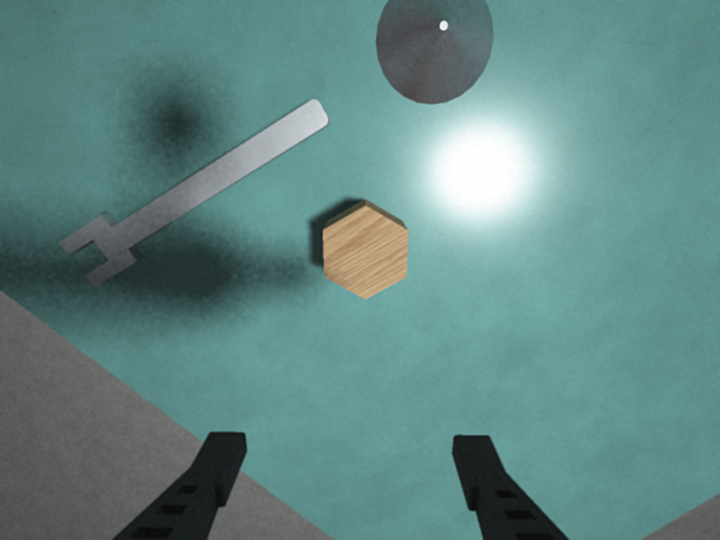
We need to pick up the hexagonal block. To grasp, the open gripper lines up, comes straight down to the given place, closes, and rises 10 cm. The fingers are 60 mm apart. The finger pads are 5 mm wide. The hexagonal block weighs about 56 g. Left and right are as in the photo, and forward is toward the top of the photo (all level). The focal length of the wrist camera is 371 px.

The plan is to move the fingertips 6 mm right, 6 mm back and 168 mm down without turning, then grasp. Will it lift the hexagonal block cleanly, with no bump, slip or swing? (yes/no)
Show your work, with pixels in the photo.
Open fingertips: [324, 280] and [406, 280]
Their height above the table: 11 mm
Way in: clear.
The fingers overlap it by 26 mm from their tips.
They meet a corner or a slope.
That's too steep for friction to hold.
Answer: no
